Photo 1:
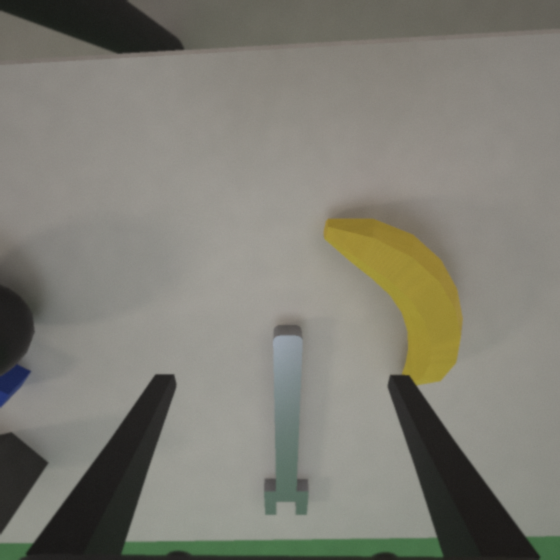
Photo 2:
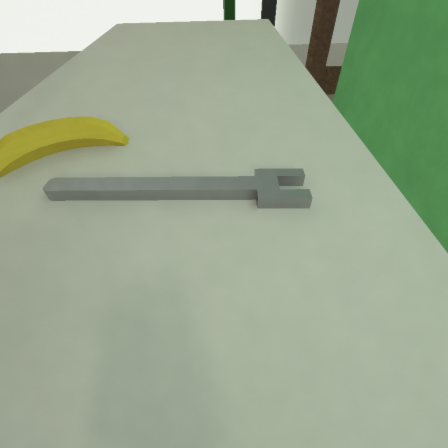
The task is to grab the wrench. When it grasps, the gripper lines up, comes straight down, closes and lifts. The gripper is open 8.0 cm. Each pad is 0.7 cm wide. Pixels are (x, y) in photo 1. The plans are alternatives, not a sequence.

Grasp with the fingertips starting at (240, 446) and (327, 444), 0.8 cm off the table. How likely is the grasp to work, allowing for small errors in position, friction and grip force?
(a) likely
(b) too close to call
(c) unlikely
a

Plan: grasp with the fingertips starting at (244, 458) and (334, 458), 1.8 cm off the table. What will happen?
The fingers miss it, and close on air.

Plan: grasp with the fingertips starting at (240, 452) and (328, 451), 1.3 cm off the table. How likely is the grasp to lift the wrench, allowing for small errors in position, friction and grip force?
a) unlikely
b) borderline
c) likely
b

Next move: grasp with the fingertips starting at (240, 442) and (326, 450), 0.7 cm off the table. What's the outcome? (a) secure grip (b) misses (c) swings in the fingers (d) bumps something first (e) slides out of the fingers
a

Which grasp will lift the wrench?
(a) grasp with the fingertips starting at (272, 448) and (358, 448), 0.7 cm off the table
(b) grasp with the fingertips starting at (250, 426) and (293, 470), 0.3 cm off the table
(a)

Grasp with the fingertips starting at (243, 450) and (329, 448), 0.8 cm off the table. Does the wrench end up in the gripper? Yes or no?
Yes
